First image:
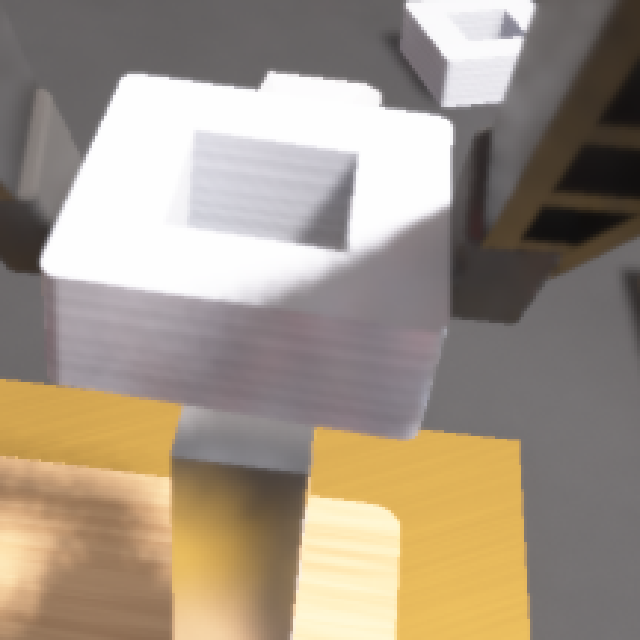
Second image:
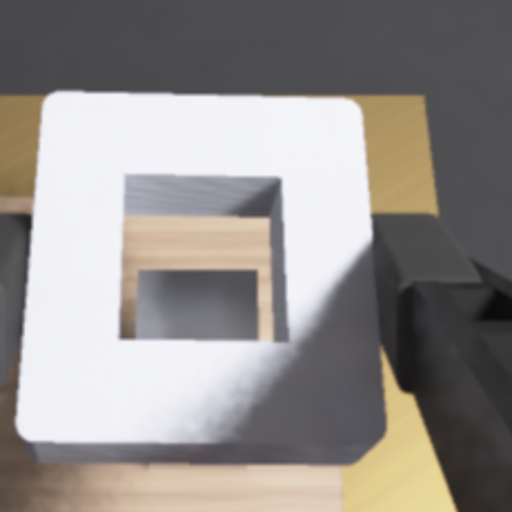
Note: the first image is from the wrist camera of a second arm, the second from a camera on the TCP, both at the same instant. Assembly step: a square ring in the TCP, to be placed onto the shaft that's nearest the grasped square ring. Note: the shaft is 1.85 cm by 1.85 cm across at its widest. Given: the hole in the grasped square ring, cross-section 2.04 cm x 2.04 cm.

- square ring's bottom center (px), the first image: (252, 295)
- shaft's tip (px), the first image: (248, 416)
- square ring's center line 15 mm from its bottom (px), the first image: (264, 195)
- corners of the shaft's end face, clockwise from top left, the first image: (193, 363), (321, 378), (309, 474), (169, 456)
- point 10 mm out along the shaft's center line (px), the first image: (250, 362)
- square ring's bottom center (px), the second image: (196, 291)
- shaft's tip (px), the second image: (197, 332)
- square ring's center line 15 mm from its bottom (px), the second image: (202, 257)
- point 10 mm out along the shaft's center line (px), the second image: (197, 314)
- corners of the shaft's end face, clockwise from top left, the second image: (137, 269), (257, 269), (261, 398), (133, 398)
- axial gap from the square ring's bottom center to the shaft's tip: 21.1 mm
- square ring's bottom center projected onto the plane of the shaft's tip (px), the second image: (196, 331)
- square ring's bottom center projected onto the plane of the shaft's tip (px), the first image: (247, 415)
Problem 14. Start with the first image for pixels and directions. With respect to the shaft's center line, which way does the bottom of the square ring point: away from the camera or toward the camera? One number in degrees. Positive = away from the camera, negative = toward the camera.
0.6
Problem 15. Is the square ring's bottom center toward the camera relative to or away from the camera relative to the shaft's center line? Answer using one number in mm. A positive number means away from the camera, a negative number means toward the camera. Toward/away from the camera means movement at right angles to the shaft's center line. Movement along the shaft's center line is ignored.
0.1
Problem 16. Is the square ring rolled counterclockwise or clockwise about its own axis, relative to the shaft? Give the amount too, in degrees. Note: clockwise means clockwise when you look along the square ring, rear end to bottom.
0.0 deg
